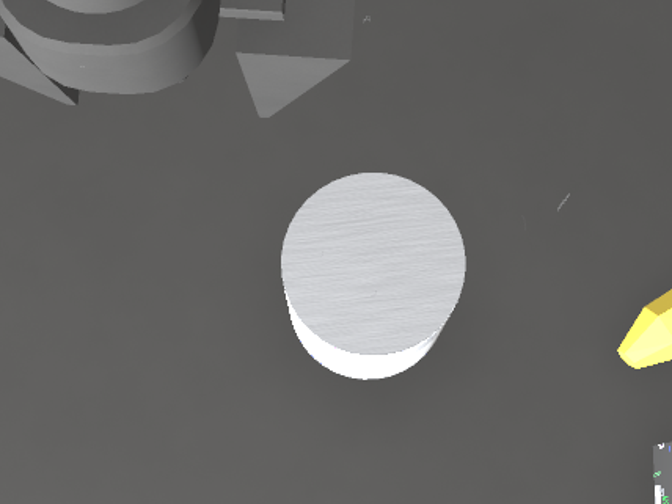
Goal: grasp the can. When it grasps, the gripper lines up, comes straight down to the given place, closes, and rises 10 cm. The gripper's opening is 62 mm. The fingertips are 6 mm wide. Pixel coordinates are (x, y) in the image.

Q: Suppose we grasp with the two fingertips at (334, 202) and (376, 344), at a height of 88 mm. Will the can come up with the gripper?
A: No.
